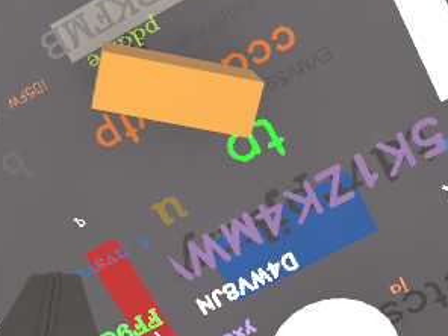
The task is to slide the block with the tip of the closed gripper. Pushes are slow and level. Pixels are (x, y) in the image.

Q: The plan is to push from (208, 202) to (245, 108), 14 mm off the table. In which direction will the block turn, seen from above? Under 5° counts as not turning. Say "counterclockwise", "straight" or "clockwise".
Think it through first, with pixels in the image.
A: In the image, it goes mostly up.
The center of mass is at (174, 88).
The push's line passes right of the center of mass.
Pushing up, right of the center of mass, turns it counterclockwise.
Answer: counterclockwise
